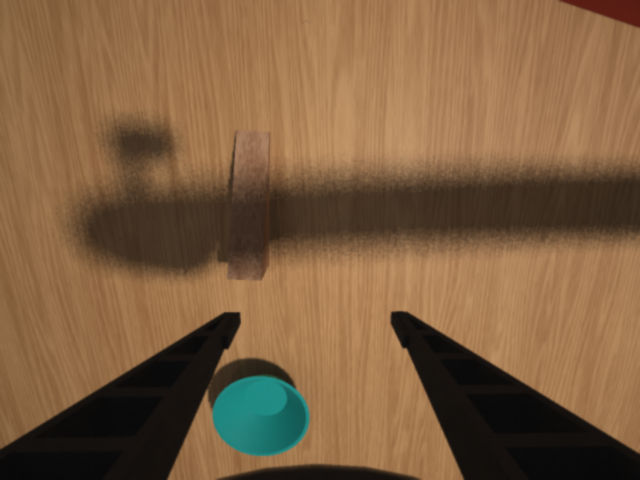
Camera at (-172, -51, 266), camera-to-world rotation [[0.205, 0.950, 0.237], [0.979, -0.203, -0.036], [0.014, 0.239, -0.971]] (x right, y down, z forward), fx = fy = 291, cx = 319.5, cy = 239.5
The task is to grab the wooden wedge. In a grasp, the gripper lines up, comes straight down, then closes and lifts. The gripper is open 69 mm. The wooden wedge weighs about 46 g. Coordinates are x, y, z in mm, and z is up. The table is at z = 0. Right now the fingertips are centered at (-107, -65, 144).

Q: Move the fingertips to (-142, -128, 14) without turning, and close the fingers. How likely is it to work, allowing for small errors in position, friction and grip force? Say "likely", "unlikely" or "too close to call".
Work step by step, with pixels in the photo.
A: Open fingertips: (198, 222) and (277, 222)
Their height above the table: 14 mm
Way in: clear.
The fingers overlap it by 15 mm from their tips.
Width at the pads: 27 mm
Once gripped, the pads press on it head-on.
Weight: about 46 g
Center of mass: (251, 222), 1 mm horizontally from the middle of where it's gripped
The pads can hold that.
Answer: likely

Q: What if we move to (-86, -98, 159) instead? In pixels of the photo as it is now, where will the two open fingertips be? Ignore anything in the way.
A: (170, 392) and (331, 391)

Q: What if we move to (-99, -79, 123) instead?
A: (230, 315) and (358, 314)

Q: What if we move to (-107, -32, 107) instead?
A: (312, 274) and (430, 274)

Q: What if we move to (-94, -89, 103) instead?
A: (225, 310) and (338, 310)

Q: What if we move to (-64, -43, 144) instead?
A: (307, 387) and (446, 386)

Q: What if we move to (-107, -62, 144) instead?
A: (247, 316) and (397, 315)

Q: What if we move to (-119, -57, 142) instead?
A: (253, 288) and (403, 287)

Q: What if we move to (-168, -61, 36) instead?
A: (259, 175) and (349, 176)
